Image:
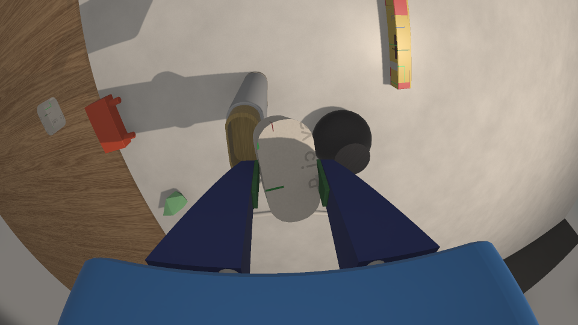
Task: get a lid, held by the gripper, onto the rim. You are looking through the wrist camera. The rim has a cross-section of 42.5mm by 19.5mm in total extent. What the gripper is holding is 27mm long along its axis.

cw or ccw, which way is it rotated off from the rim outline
ccw
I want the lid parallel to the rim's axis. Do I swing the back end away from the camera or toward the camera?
away
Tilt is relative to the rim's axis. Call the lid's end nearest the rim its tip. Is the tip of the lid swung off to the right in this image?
No.
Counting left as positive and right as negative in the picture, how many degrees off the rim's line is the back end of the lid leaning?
-7°
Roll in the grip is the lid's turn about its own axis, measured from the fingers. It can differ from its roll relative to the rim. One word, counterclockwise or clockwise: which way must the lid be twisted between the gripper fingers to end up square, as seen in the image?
clockwise
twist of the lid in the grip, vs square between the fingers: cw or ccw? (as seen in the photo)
ccw
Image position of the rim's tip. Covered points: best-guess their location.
(243, 146)
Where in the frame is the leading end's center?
(279, 159)
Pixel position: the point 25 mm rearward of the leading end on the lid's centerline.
(290, 173)
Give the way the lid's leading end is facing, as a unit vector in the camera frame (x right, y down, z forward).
[-0.22, -0.26, 0.94]
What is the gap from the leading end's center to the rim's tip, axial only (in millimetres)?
13.5 mm
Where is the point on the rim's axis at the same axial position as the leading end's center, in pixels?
(241, 159)
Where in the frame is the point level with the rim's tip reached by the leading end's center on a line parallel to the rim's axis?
(279, 146)
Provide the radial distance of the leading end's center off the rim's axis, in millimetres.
20.8 mm
